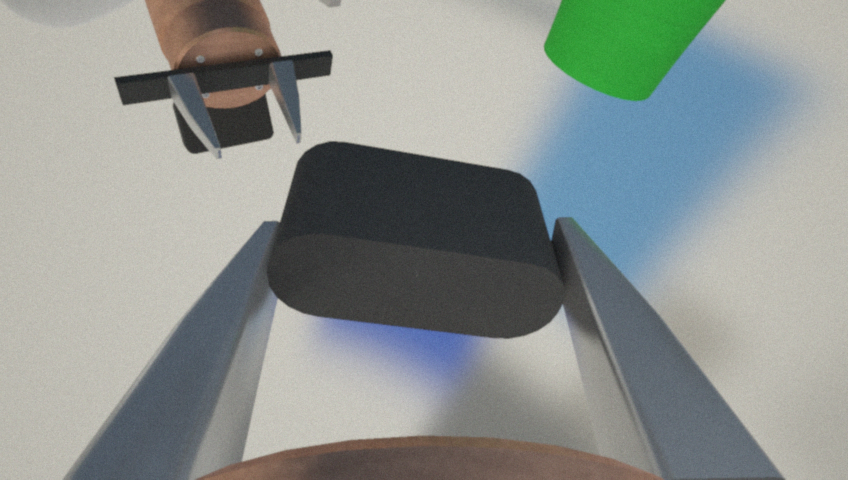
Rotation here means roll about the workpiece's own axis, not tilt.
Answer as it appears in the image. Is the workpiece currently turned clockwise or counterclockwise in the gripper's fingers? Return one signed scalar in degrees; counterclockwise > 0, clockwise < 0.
-12
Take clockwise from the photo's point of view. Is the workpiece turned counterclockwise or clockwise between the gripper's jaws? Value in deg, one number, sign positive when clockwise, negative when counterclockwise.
12
